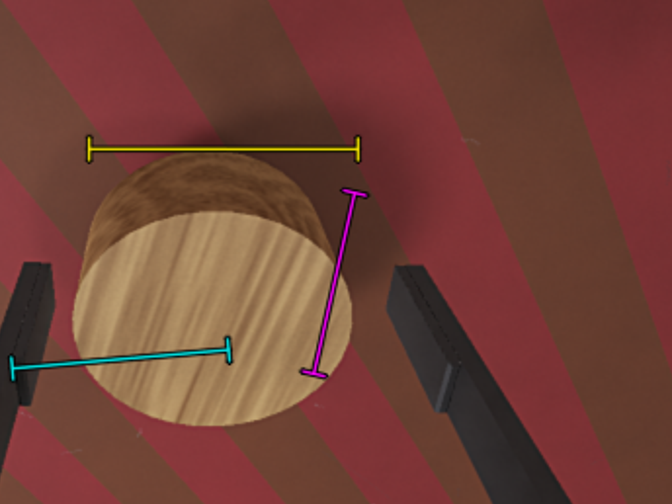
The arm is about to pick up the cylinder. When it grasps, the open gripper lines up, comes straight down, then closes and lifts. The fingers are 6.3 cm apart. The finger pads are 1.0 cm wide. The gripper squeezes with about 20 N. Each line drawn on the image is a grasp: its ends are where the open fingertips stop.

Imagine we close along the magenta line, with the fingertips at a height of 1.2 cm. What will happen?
A finger catches its edge, and pushes it aside.
